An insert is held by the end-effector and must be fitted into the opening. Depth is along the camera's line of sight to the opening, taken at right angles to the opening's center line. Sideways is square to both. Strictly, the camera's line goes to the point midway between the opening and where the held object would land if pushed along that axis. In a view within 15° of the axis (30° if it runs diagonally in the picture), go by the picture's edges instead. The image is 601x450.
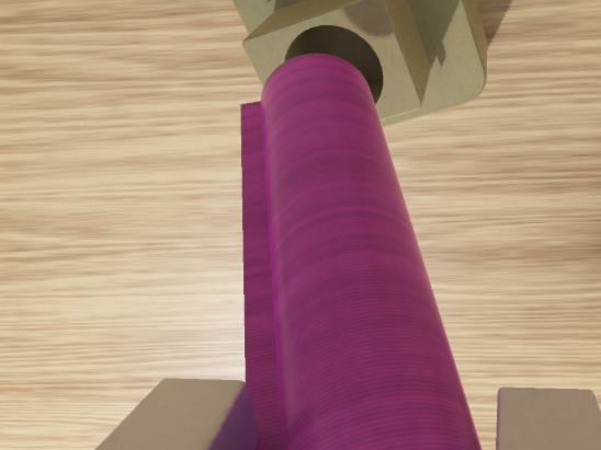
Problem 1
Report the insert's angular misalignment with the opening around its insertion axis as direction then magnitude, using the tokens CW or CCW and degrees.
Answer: CW 15

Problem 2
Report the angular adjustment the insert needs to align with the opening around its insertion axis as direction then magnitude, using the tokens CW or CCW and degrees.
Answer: CCW 15

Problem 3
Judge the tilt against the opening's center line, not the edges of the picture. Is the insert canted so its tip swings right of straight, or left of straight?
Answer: Left
